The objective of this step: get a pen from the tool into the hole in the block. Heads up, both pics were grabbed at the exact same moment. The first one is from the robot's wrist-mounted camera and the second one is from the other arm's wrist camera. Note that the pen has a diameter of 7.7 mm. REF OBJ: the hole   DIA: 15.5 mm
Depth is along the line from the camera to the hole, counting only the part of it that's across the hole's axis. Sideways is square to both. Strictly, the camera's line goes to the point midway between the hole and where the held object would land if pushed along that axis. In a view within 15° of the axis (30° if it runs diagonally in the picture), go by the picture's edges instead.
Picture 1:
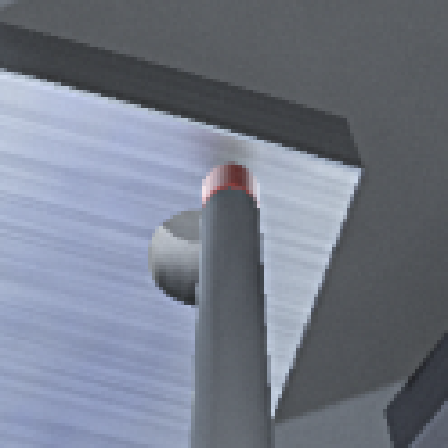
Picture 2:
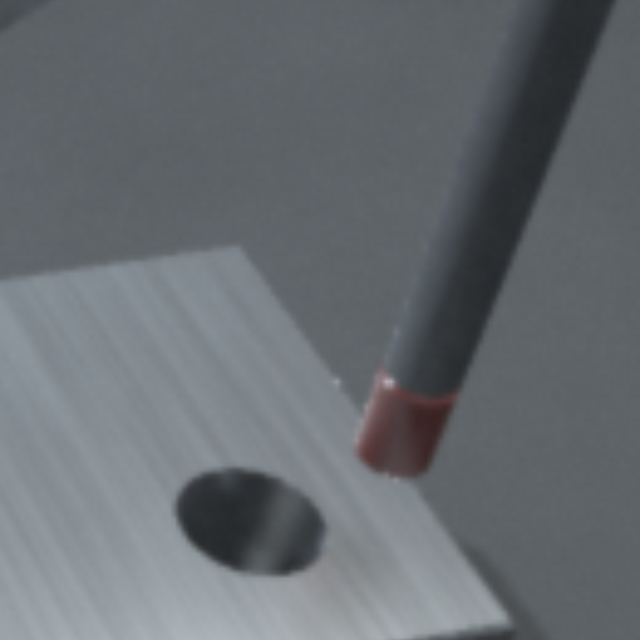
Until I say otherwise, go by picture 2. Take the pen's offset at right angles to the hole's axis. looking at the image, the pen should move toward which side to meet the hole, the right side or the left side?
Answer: the left side
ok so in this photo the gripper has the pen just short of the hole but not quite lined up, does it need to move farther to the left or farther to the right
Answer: farther to the left
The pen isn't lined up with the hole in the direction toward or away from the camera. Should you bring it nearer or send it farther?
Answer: Nearer
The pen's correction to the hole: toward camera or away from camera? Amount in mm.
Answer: Toward camera, 8.9 mm.
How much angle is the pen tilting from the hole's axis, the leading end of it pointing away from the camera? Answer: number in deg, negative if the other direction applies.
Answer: -1
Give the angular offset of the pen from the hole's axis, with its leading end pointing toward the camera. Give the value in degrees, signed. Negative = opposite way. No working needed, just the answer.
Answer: 1
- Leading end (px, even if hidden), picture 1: (230, 187)
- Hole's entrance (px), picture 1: (200, 258)
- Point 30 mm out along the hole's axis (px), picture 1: (201, 340)
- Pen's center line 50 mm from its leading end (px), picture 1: (231, 325)
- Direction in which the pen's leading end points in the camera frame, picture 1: [-0.01, -0.51, 0.86]
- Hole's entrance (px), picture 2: (251, 521)
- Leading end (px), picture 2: (390, 459)
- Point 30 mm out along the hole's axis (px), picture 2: (329, 301)
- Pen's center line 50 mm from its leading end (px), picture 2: (546, 50)
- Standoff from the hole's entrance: 6.3 mm
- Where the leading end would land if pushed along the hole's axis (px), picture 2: (372, 503)
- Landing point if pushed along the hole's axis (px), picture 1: (229, 173)
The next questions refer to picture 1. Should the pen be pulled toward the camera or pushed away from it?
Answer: pushed
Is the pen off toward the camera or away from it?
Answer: toward
